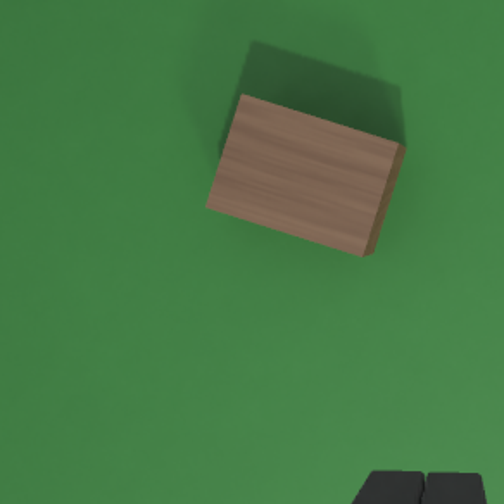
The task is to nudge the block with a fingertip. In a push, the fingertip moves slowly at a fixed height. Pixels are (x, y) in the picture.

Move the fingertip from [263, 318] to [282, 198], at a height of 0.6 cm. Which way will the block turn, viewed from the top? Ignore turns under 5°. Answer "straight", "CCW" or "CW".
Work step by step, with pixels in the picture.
In the picture, it goes mostly up.
The center of mass is at [309, 176]. Projected to the push's height, it's at [313, 177].
The push's line passes left of the center of mass.
Pushing up, left of the center of mass, turns it clockwise.
Answer: CW
